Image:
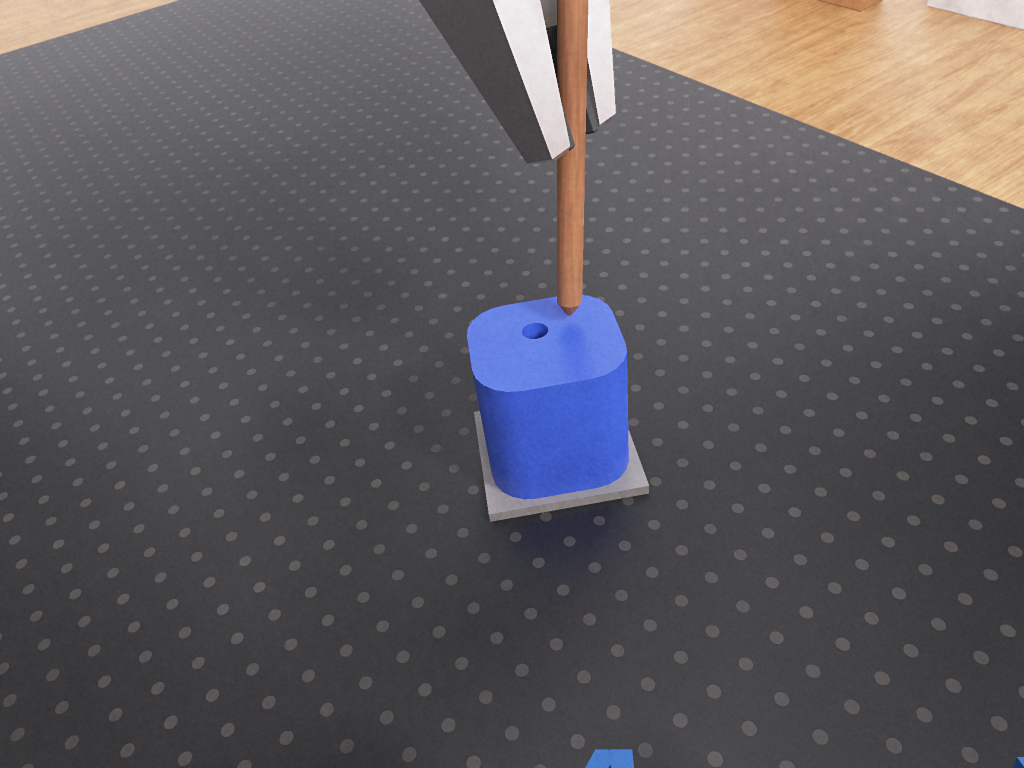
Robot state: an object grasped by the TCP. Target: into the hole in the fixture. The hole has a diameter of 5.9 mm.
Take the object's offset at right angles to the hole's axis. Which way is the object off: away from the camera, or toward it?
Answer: away
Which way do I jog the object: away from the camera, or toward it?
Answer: toward
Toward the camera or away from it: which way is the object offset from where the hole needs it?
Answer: Away
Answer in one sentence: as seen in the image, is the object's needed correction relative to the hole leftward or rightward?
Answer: Its needed correction is leftward.
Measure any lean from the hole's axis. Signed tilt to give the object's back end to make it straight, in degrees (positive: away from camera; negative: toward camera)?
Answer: -6°
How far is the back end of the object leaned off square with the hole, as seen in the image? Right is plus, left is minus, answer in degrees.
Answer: 5°
